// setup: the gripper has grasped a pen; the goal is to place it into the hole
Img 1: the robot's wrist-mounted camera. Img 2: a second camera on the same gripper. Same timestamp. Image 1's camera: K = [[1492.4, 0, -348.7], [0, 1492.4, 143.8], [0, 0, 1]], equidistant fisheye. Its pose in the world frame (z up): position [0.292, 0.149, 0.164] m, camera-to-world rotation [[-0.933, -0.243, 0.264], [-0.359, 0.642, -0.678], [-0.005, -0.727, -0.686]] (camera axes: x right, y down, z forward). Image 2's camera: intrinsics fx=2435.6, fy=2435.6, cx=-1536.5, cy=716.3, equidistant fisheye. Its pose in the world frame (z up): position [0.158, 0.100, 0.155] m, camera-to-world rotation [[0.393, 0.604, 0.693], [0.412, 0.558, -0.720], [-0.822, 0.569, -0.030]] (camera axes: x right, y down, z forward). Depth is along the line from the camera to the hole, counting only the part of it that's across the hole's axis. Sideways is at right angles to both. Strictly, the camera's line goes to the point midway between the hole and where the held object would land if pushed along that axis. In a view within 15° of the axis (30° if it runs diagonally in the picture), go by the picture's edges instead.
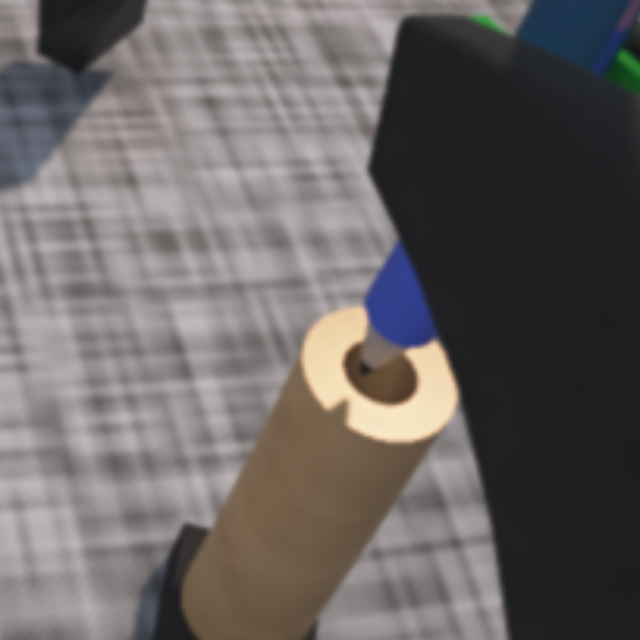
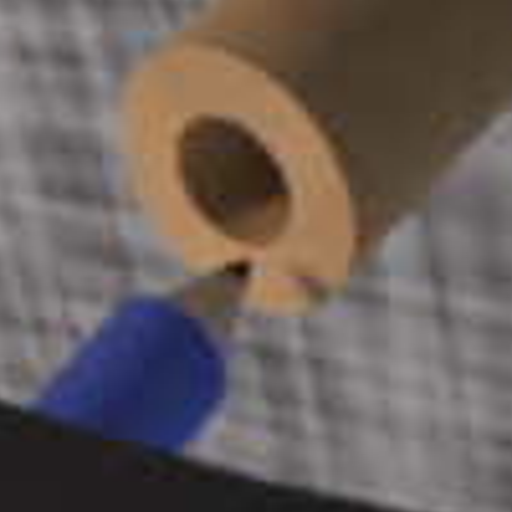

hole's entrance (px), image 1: (380, 372)
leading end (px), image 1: (363, 372)
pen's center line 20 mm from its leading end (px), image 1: (444, 248)
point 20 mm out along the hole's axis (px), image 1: (453, 234)
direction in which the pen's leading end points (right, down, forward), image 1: [0.00, 0.65, 0.76]
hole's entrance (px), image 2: (233, 182)
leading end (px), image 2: (246, 263)
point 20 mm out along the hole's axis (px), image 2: (37, 364)
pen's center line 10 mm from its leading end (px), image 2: (167, 357)
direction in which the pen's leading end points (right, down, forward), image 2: [0.79, -0.60, 0.13]
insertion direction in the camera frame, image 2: [0.82, -0.57, 0.03]
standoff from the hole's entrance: 2 mm
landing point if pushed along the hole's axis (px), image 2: (268, 242)
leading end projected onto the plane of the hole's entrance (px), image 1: (354, 387)
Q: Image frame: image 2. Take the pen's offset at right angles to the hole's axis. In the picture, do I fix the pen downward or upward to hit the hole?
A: Fix it upward in the picture.
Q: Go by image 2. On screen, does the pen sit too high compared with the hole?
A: No
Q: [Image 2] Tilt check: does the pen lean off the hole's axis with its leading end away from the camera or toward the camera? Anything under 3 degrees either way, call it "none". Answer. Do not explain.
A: away
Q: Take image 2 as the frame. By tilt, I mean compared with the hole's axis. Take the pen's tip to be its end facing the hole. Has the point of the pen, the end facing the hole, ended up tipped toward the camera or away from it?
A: Away from it
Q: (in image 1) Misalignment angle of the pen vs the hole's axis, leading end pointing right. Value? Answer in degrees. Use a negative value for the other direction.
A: -4.0
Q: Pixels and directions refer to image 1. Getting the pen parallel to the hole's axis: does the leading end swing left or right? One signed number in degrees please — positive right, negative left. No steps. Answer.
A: 4.0
